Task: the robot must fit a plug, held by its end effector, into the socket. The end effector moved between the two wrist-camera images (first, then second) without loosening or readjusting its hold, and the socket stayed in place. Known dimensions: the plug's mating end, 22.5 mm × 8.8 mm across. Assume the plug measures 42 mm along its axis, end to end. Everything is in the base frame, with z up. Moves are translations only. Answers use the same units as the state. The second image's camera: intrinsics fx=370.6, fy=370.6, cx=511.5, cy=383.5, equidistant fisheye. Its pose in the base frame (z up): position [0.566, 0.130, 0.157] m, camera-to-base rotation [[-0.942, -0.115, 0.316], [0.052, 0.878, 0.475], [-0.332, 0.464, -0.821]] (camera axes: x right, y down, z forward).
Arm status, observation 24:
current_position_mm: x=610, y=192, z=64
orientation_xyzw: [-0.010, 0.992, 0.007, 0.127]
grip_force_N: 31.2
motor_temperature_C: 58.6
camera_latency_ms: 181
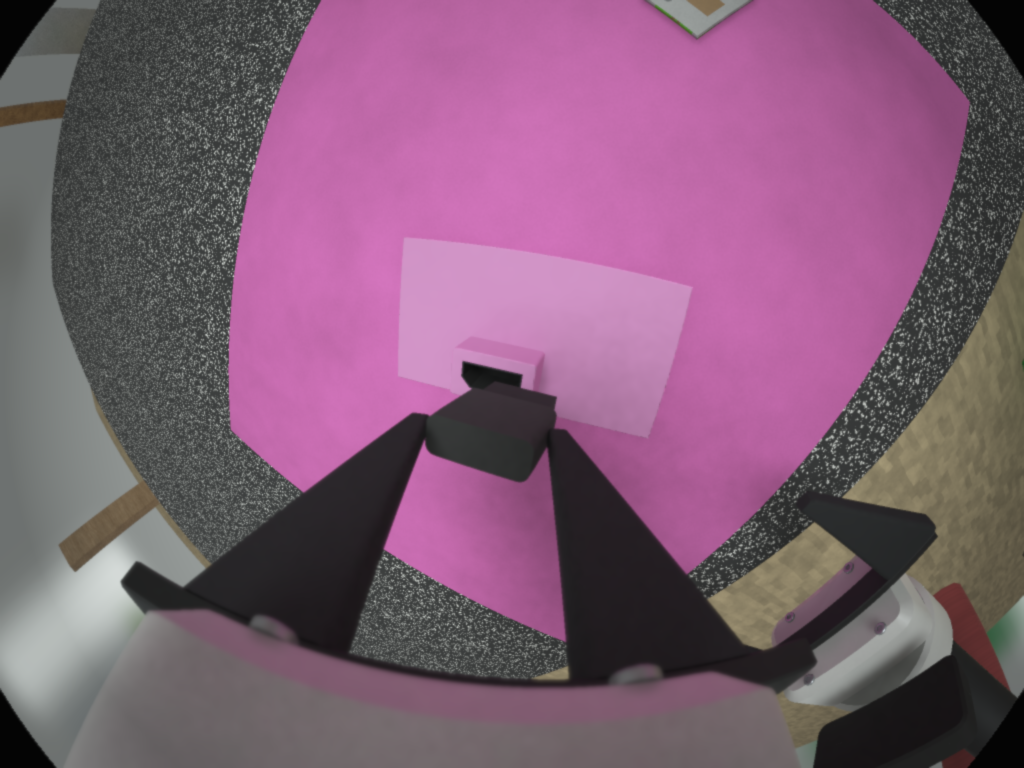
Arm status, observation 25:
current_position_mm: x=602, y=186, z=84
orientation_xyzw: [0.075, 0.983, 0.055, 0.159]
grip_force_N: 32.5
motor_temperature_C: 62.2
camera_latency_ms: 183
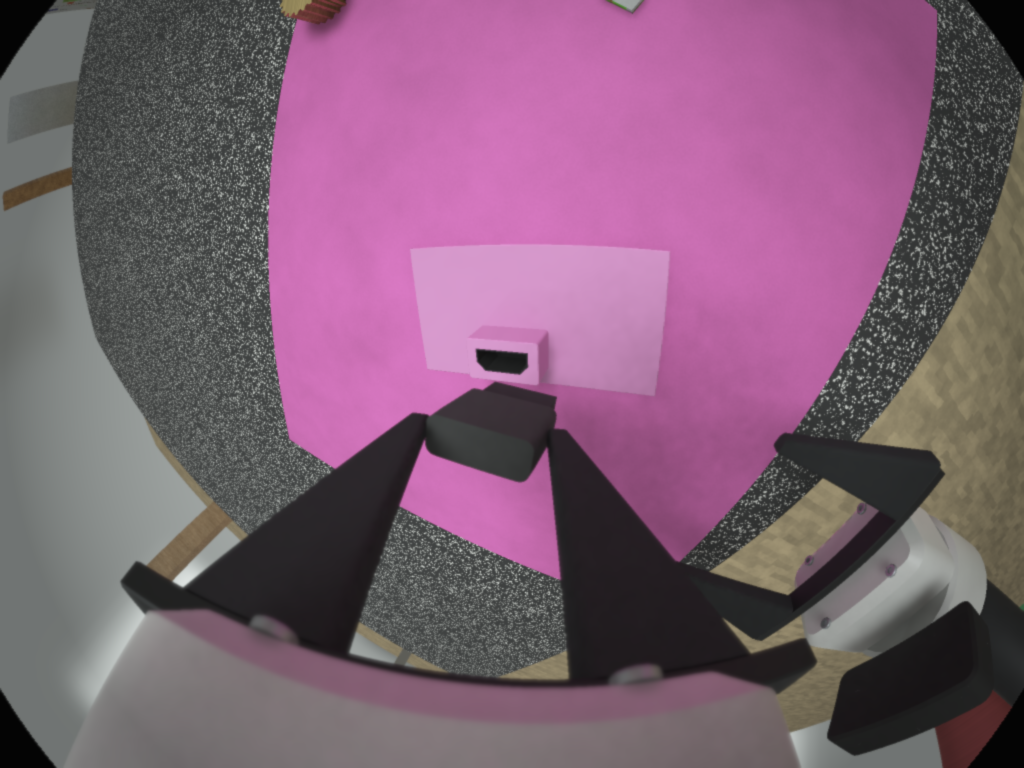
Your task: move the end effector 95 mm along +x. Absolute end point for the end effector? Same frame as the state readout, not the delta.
x=697, y=186, z=84
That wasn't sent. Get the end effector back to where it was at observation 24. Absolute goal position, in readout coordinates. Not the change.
x=610, y=192, z=64
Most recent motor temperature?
62.2 C
